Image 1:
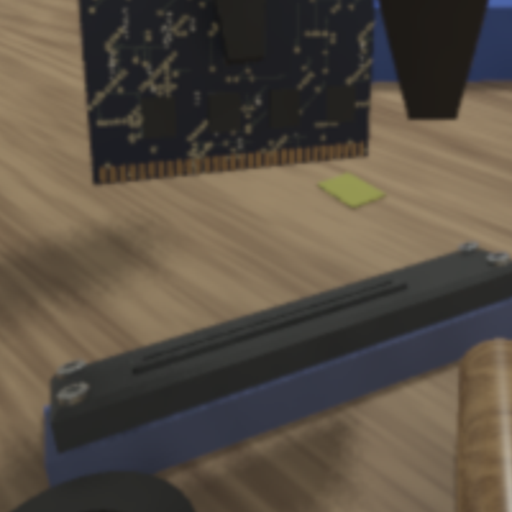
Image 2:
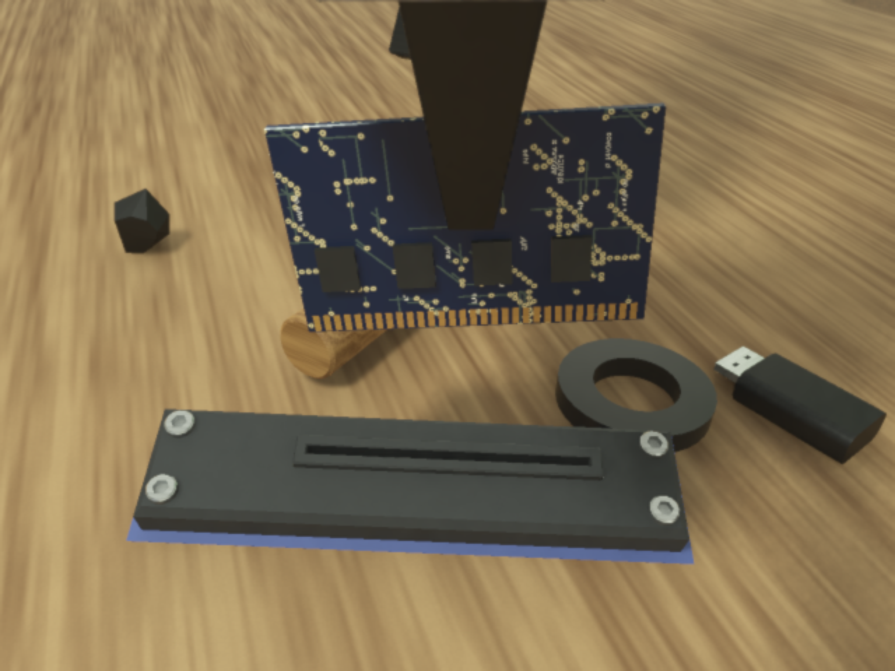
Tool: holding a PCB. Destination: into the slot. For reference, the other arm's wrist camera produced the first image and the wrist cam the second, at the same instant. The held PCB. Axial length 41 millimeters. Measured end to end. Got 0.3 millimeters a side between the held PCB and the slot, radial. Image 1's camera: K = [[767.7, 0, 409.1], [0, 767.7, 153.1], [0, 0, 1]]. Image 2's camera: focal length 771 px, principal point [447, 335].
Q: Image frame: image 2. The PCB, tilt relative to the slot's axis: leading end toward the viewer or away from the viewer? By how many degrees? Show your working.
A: Leading end at [474, 324]
10 mm back along its center line: [471, 280]
If it were straight, that would be at [478, 289]
The difference has a component of 10.0 px away from the viewer
At about 4.07 px/mm, that's 10.0 / 4.07 = 2.5 mm
Its tail end leans asin(2.5 / 10) = 14° that way, so its leading end points toward the viewer
So: 14° toward

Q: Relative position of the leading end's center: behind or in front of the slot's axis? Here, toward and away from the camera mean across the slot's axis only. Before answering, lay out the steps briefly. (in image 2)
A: Image 2: leading end at [474, 324], slot at [449, 454]
Image 1: leading end at [240, 169], slot at [276, 317]
Let g be the gap along the axis, d the offset away from image 2's camera, and s the offset to the right in image 2
s ≈ 2.3 mm
In image 2 it looks 25.2 mm out along the axis: 0.49 g + 0.87 d - 0.01 s = 25.2
In image 1 it looks 35.0 mm out along the axis: 0.95 g - 0.32 d - 0.04 s = 35.0
Solving: g = 39.3 mm, d = 6.9 mm
So: Behind

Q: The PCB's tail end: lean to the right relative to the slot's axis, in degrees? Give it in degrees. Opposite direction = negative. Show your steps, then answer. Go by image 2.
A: Leading end at [474, 324]
10 mm back along its center line: [471, 280]
If it were straight, that would be at [478, 289]
The difference has a component of 7.5 px to the left
At about 5.46 px/mm, that's 7.5 / 5.46 = 1.4 mm
Its tail end leans asin(1.4 / 10) = 8° that way, so its leading end points to the right
So: -8
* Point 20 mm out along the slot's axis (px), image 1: [261, 240]
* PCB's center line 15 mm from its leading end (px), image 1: [239, 107]
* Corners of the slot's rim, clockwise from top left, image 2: [309, 444], [588, 456], [589, 465], [308, 453]
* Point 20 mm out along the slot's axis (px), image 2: [453, 407]
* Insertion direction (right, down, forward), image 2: [-0.04, 0.61, 0.79]
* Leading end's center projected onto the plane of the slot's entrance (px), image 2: [462, 429]
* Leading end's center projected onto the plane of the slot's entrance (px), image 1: [272, 328]

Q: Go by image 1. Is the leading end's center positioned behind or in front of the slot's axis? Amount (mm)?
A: 7.2 mm in front

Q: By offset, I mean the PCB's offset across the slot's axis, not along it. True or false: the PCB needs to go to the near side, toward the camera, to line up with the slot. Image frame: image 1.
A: False
